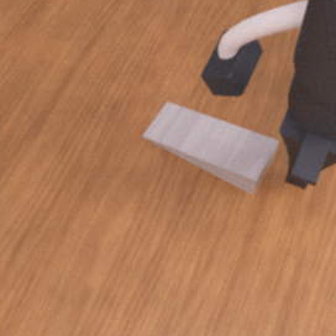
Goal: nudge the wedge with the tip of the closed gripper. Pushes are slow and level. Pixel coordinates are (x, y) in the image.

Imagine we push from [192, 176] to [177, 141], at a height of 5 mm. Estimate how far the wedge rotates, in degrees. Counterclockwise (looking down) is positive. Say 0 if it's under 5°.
-19
